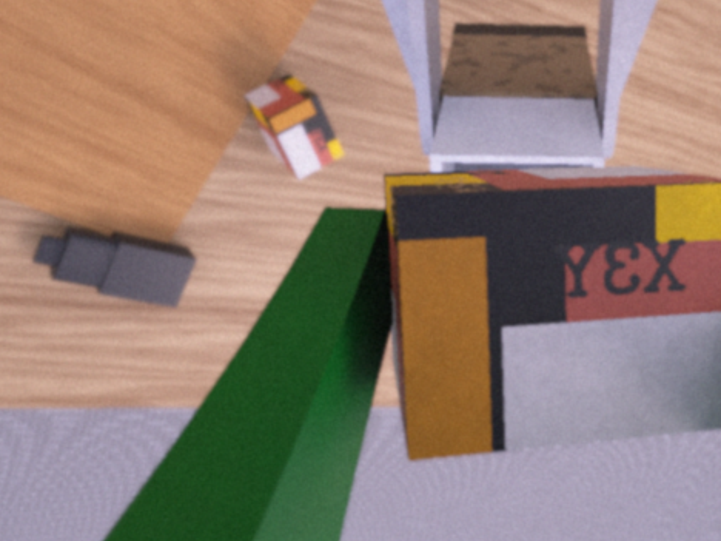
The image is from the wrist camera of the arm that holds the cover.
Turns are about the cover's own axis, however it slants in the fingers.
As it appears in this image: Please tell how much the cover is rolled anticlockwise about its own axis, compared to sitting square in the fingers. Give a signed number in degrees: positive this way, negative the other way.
3

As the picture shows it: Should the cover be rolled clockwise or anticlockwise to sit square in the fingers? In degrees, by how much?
3° clockwise
